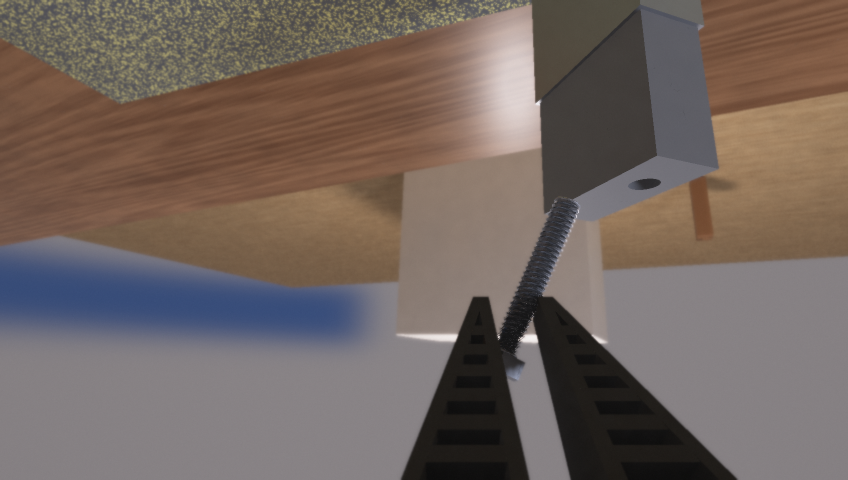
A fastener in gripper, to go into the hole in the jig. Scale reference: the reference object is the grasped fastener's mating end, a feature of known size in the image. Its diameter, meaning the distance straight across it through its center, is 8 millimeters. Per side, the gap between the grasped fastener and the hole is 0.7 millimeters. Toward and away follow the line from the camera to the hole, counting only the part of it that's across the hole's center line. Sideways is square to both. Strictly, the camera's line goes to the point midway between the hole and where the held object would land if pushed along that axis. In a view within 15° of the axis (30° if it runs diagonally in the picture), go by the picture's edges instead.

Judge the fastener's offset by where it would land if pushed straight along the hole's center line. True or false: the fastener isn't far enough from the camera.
True
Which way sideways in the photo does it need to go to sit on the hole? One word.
right
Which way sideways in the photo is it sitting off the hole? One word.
left
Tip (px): [568, 202]
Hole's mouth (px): [644, 184]
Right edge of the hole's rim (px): [660, 182]
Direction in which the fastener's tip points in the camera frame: [0.43, -0.88, 0.18]
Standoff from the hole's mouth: 9.6 mm
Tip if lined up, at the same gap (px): [647, 213]
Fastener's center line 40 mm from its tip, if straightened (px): [575, 340]
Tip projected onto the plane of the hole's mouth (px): [566, 172]
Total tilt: 24 deg
